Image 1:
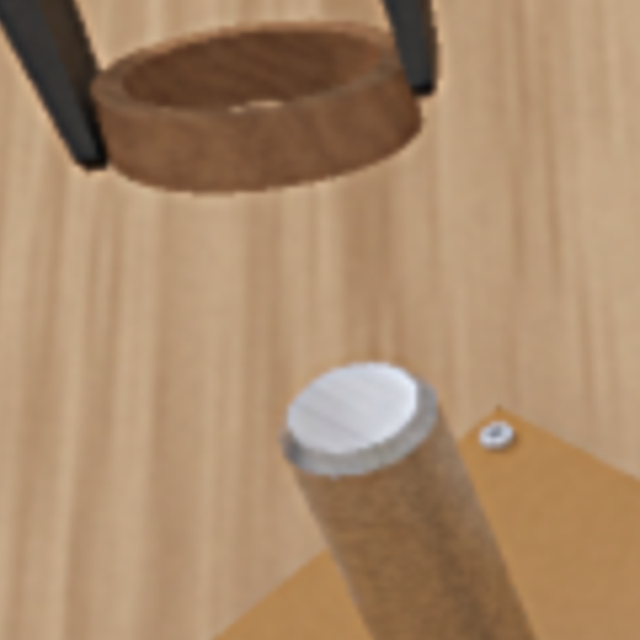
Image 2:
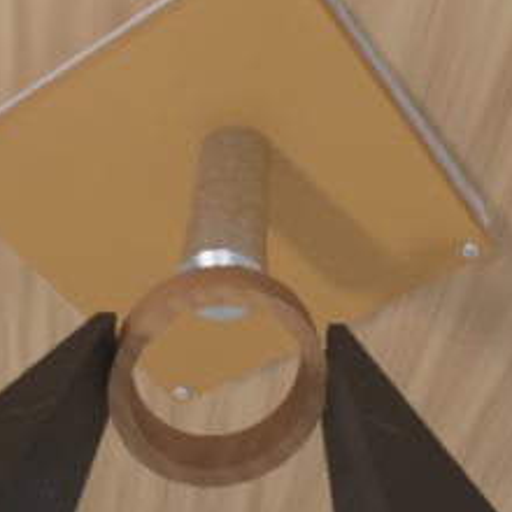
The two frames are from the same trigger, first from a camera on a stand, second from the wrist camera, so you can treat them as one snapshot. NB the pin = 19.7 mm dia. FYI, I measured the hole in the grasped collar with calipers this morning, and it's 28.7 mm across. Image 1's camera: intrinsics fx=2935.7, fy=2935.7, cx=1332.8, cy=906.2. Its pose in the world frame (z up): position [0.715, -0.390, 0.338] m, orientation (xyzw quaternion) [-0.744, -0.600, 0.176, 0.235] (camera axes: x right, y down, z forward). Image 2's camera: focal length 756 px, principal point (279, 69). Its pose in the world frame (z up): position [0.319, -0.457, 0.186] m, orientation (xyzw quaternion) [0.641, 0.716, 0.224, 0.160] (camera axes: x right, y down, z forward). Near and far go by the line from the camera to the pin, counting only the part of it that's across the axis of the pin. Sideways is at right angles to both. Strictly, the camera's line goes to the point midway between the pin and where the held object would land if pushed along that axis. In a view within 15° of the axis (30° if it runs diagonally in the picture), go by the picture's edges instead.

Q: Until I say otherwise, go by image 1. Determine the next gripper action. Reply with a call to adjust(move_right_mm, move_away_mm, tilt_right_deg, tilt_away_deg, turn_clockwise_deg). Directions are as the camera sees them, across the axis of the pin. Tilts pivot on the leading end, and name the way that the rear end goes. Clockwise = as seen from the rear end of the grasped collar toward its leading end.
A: adjust(-3.5, -12.8, -10, -15, 0)
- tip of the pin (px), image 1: (352, 407)
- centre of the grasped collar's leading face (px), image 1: (269, 140)
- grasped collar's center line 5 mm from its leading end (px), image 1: (259, 98)
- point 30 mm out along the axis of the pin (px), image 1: (266, 211)
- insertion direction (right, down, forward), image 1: [0.07, 0.61, 0.79]
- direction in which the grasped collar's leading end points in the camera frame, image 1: [0.03, 0.83, 0.56]
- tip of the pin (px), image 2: (220, 292)
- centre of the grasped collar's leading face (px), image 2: (217, 360)
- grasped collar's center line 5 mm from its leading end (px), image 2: (219, 376)
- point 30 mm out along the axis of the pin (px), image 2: (208, 412)
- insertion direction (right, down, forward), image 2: [0.00, -0.45, 0.89]
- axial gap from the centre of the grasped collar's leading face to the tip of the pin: 30 mm
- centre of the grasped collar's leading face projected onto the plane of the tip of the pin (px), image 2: (228, 244)
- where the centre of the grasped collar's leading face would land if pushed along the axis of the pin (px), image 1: (354, 336)
